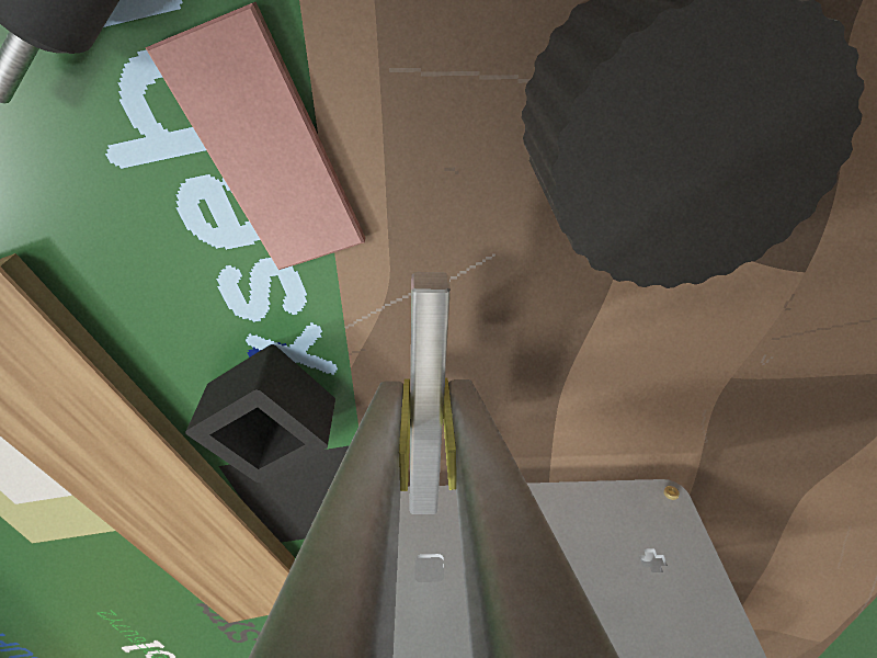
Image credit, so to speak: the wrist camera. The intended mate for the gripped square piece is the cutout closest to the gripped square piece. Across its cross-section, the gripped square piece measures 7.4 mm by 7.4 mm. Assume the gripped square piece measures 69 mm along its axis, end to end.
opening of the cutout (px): (429, 567)
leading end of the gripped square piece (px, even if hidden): (423, 503)
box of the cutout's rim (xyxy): [414, 553, 444, 582]
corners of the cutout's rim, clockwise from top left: (414, 554), (443, 553), (444, 581), (414, 582)
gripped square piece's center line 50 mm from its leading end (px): (428, 358)
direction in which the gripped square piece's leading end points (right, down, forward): [-0.04, 0.81, 0.59]
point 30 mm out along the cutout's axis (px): (427, 501)
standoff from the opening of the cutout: 17.5 mm
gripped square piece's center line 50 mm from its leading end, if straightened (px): (419, 360)
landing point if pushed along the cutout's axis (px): (424, 540)
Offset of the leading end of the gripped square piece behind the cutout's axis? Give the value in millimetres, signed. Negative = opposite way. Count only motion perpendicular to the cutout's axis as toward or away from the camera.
8.3
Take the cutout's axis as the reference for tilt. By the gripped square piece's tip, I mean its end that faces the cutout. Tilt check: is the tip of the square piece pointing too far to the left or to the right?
left
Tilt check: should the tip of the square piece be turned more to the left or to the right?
right
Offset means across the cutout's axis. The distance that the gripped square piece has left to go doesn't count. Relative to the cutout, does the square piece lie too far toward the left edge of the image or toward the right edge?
It lies too far toward the left edge.
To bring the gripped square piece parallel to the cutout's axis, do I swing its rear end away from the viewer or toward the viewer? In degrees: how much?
toward, 0.8°
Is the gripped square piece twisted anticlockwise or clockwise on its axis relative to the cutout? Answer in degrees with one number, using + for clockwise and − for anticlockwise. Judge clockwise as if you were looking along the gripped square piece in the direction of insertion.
0.0
